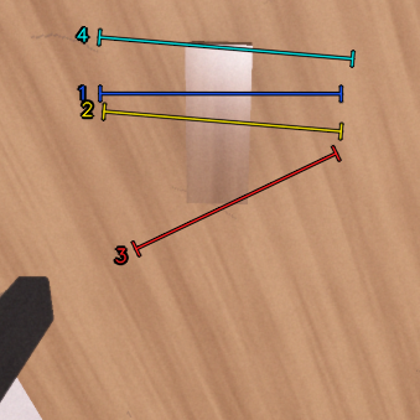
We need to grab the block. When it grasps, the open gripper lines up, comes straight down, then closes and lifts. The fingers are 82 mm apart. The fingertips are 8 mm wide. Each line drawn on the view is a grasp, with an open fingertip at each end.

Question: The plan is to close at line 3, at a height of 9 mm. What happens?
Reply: It slips out as the fingers close.
